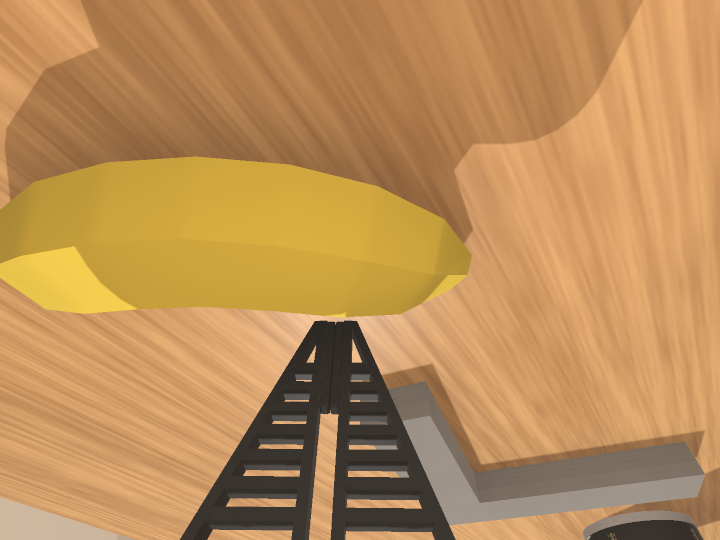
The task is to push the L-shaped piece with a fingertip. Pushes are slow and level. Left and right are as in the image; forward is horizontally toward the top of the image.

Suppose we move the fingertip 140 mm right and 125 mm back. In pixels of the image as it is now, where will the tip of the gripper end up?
(618, 490)

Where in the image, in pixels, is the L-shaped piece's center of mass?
(502, 474)

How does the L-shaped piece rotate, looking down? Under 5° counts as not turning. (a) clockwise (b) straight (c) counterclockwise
a

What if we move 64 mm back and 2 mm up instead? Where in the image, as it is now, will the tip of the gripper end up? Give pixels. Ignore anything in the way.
(342, 431)

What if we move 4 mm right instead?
(350, 325)
